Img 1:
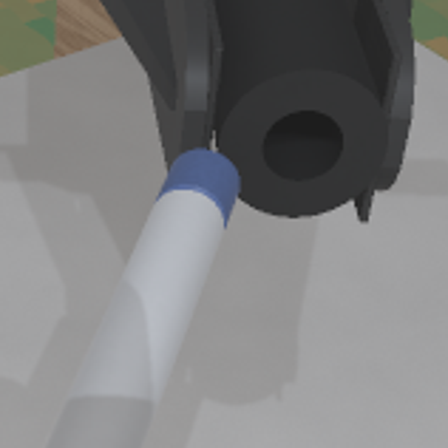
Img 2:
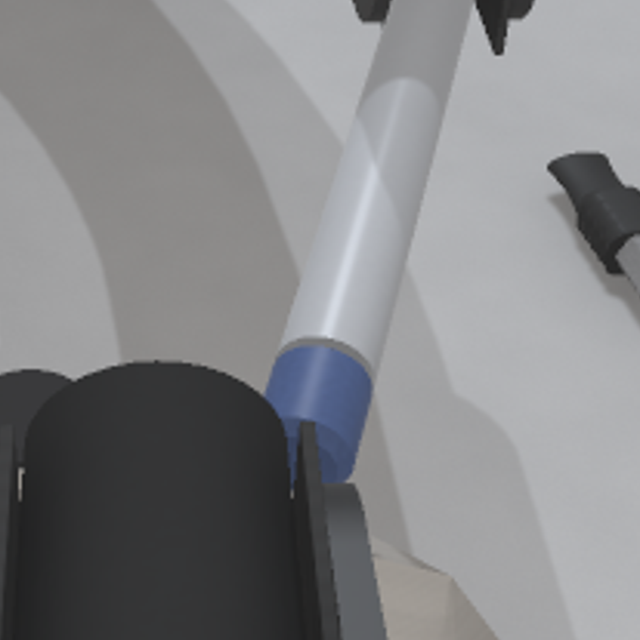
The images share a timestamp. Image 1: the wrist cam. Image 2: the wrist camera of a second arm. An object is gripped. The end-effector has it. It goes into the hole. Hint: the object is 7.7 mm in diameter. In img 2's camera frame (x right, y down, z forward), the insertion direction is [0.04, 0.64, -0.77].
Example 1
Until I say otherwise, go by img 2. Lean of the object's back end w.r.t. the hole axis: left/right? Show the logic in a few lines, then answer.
Leading end at [298, 465]
50 mm back along its center line: [413, 69]
If it were straight, that would be at [255, 56]
The difference has a component of 155.7 px right
At about 10.79 px/mm, that's 155.7 / 10.79 = 14.4 mm
Its back end leans asin(14.4 / 50) = 17° that way, so its leading end points left
=> right
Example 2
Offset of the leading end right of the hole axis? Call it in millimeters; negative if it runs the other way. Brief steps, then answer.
Leading end at [298, 465], hole at [155, 453]
Gap along the axis ≈ 1.5 mm
Pushed straight in, it lands at [299, 481]
Its miss has a component of 141.9 px right
Scale that way ≈ 14.46 px/mm
Offset = 141.9 / 14.46 = 9.8 mm
=> 9.8
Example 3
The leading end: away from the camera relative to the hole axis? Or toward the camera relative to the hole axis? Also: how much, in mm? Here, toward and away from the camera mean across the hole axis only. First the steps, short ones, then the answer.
Img 2: leading end at [298, 465], hole at [155, 453]
Img 1: leading end at [206, 176], hole at [302, 146]
Let g be the gap along the axis, d the offset away from img 2's camera, and s the offset to the right in img 2
s ≈ 9.8 mm
In img 2 it looks -1.1 mm out along the axis: 0.75 g - 0.66 d + 0.04 s = -1.1
In img 1 it looks 0.3 mm out along the axis: 0.53 g + 0.77 d - 0.35 s = 0.3
Solving: g = 1.4 mm, d = 3.9 mm
=> away, 3.9 mm
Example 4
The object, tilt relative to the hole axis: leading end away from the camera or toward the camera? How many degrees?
toward, 1 deg
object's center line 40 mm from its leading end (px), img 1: [111, 407]
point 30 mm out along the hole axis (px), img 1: [346, 317]
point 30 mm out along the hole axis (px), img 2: [150, 176]
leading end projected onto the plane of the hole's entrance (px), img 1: [205, 168]
